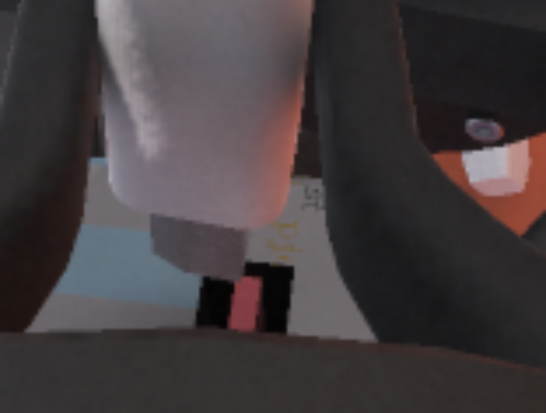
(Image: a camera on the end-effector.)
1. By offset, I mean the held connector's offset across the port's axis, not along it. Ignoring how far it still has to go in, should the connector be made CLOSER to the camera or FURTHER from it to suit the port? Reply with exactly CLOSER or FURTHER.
CLOSER
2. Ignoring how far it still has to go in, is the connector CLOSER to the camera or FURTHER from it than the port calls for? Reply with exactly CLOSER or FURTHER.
FURTHER
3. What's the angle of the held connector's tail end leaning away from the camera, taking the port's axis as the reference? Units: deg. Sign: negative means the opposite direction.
-1
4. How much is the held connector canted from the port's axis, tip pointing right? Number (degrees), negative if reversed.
-4
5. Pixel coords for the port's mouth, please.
[243, 306]
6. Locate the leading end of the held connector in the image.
[204, 230]
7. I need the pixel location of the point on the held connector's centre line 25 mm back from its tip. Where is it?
[208, 46]
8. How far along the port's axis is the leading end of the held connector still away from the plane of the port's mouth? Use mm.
12.0 mm
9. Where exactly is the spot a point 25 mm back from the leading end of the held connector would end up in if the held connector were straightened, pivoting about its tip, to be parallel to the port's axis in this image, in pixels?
[179, 43]
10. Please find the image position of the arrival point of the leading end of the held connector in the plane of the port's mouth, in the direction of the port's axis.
[213, 299]
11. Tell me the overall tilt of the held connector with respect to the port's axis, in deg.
4°
